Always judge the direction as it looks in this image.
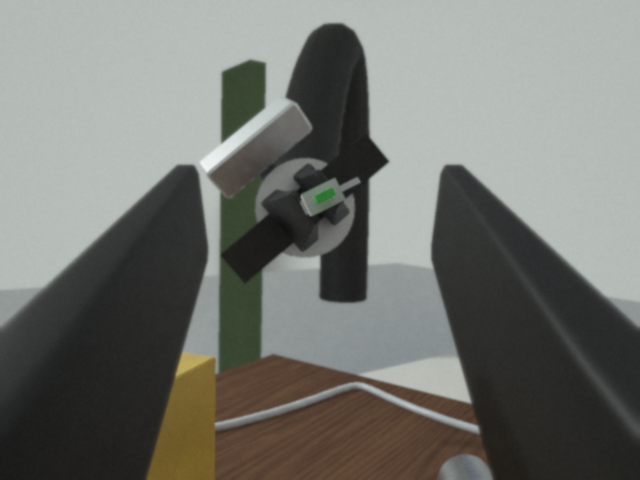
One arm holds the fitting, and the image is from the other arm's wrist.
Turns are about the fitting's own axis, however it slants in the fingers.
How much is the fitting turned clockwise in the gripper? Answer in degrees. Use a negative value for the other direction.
14
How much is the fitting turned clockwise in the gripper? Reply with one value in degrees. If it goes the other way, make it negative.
14
